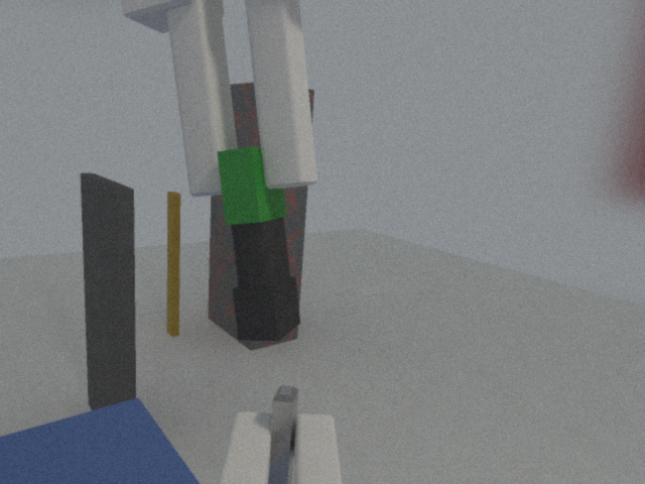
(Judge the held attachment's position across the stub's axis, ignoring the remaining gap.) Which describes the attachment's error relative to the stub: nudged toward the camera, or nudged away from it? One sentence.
It's nudged away from the camera.
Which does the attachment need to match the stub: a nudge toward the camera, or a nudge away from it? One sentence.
It needs a nudge toward the camera.
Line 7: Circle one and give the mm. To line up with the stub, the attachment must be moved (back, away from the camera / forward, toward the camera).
Forward, toward the camera, 1 mm
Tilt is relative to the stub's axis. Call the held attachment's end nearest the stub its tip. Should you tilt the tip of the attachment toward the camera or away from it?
away
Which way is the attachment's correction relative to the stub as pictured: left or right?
Right
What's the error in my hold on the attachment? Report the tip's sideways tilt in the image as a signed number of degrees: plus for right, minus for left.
10°
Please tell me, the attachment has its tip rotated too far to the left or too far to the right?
Too far to the right.
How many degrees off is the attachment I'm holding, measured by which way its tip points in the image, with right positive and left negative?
10°
